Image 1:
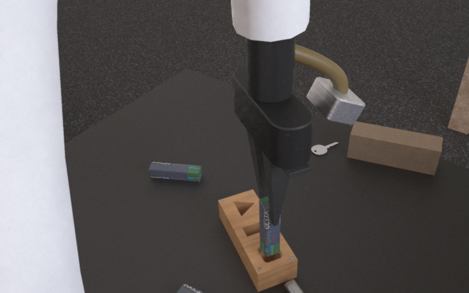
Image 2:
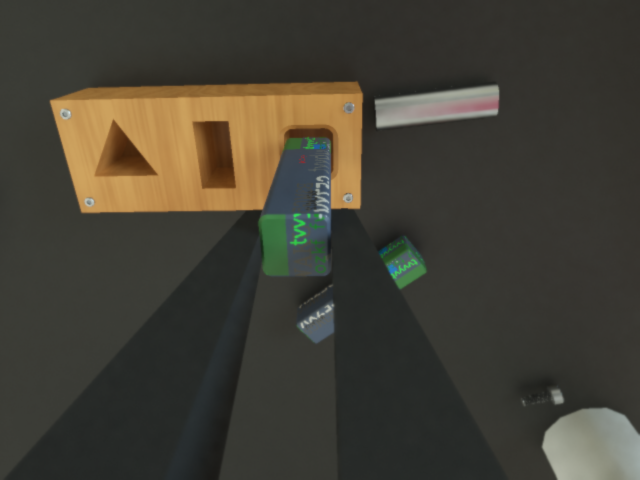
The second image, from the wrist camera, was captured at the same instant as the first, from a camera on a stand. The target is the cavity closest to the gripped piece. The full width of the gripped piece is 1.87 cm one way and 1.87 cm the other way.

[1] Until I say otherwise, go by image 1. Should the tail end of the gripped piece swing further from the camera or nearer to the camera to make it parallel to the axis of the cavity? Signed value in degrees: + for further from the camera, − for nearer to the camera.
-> -0.4
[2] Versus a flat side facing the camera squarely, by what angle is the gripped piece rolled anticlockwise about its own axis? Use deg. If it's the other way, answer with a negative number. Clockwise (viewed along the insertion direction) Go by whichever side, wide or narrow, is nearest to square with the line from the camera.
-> 25.3
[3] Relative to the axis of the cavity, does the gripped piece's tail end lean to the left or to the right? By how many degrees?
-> left, 0.2 degrees
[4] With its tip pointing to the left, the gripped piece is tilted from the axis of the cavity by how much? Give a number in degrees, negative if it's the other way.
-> -0.2
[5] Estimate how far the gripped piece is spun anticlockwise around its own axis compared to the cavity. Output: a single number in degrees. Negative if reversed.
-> 0.0
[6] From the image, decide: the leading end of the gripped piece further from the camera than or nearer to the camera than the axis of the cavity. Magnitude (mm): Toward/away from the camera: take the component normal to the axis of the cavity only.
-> nearer, 0.2 mm
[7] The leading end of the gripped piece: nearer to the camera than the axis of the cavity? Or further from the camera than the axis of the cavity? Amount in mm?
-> nearer, 0.2 mm
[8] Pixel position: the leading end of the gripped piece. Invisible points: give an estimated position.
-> (269, 249)
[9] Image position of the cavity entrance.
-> (269, 252)
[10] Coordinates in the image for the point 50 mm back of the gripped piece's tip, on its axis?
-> (269, 219)
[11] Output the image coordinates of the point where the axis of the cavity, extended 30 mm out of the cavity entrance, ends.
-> (270, 235)
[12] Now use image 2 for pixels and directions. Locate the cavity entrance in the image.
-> (308, 154)
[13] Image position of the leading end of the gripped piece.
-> (308, 159)
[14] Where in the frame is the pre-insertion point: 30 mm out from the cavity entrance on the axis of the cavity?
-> (305, 177)
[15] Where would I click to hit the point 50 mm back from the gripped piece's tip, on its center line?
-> (301, 206)
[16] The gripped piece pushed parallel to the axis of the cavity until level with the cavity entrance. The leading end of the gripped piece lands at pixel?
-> (309, 154)
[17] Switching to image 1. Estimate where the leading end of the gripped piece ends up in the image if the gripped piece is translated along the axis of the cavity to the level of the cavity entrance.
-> (269, 252)
